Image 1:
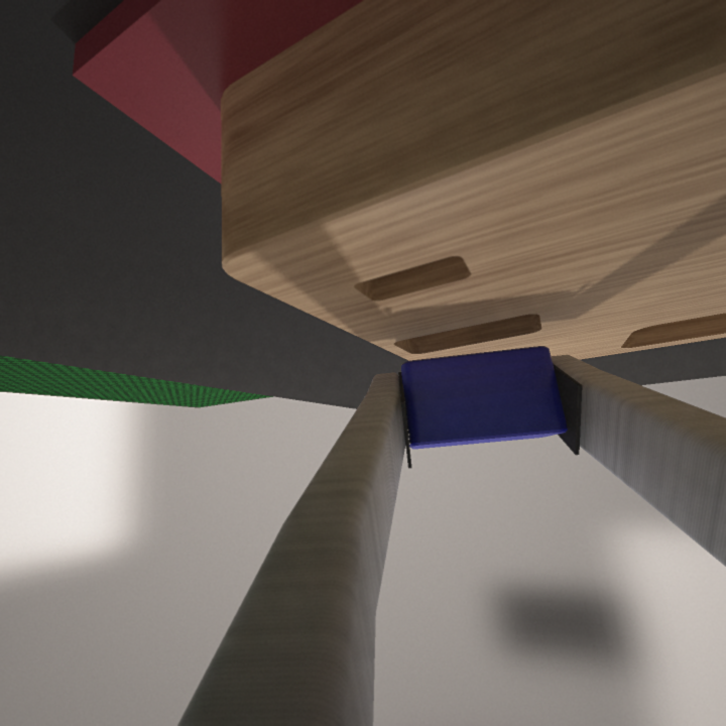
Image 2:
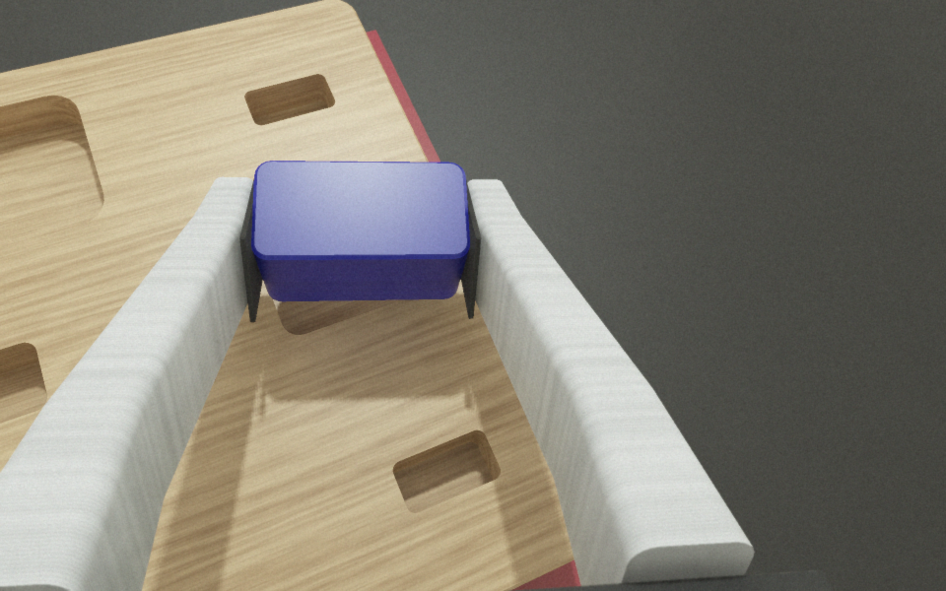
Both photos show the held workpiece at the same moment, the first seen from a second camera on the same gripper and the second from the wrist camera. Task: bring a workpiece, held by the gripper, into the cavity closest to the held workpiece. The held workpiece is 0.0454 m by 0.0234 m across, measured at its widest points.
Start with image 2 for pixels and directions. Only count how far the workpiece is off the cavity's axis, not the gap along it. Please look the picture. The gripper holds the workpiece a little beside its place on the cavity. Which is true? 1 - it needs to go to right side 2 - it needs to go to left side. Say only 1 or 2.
2
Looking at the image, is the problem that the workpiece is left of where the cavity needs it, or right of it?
It's right of it.
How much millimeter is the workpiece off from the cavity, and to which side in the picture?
1 mm to the right
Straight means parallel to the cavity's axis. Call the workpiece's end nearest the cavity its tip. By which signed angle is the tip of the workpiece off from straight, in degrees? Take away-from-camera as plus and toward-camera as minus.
+4°
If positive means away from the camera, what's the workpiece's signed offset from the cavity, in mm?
-2 mm
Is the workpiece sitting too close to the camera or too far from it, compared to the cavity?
Too close
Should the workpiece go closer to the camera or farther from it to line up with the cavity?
Farther
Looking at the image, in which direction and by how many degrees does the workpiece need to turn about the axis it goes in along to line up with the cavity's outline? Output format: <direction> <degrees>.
counterclockwise 20
